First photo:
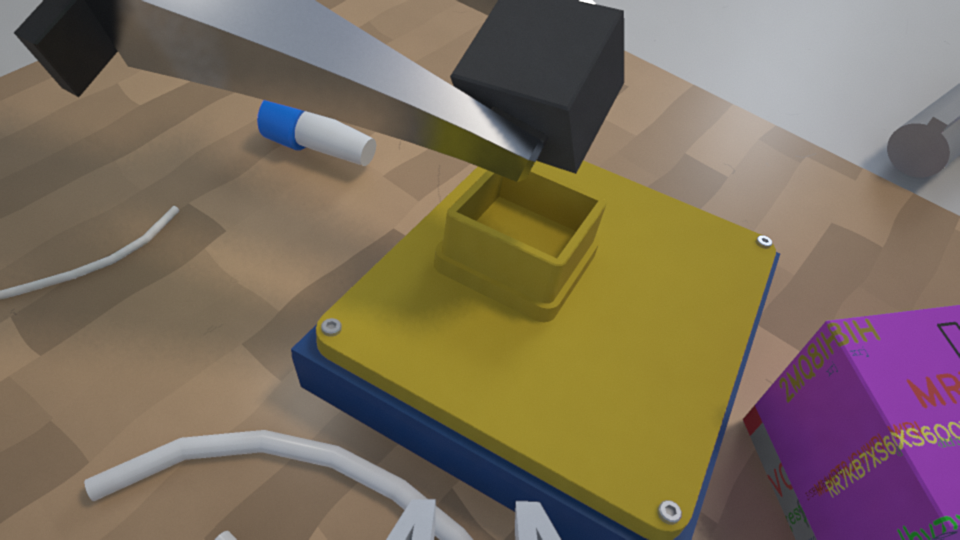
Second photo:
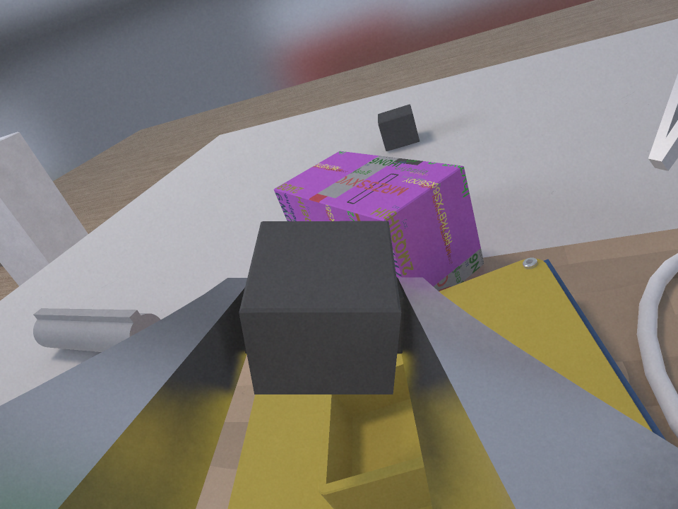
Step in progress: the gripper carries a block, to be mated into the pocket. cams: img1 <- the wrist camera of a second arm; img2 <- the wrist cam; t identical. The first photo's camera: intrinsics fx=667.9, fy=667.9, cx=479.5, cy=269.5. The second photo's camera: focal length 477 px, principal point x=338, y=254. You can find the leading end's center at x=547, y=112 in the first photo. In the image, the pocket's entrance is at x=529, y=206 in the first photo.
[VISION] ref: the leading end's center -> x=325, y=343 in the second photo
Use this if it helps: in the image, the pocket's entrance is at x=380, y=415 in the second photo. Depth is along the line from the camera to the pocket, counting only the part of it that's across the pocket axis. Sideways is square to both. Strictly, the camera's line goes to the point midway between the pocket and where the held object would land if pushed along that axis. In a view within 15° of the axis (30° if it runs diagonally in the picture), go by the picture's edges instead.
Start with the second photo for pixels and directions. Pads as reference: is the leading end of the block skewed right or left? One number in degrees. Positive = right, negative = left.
0

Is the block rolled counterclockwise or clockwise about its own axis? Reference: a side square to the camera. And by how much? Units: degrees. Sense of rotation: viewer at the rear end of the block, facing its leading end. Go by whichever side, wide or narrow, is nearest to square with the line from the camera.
clockwise, 3°

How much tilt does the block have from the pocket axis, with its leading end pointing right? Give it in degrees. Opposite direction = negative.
-21

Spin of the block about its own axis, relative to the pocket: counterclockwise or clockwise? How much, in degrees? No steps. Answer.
0°

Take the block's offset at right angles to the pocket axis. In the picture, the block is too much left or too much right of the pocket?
Too much left

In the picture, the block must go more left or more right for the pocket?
More right

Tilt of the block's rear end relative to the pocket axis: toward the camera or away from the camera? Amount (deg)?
toward, 19°

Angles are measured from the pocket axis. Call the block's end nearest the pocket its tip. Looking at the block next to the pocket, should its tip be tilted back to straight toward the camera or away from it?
Its tip should be tilted back toward the camera.

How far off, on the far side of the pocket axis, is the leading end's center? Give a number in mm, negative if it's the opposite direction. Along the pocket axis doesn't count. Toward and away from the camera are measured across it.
-1.2

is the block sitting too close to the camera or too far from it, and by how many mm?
too close to the camera, 1.2 mm
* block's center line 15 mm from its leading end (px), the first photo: x=542, y=77
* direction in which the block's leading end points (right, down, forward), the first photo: [0.19, 0.42, 0.89]
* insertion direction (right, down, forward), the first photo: [-0.14, 0.71, 0.69]
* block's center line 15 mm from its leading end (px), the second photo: x=324, y=301
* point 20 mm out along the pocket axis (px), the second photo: x=350, y=370
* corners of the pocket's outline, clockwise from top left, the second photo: x=331, y=388, x=428, y=355, x=445, y=449, x=326, y=483
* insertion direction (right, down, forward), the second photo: [0.46, 0.77, 0.44]
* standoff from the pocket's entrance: 32.9 mm
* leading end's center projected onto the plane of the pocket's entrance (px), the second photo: x=378, y=420
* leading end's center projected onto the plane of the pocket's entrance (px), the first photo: x=526, y=202

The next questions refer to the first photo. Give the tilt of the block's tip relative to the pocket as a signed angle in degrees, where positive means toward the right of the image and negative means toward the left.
+14°

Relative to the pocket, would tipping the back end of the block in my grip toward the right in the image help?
Yes
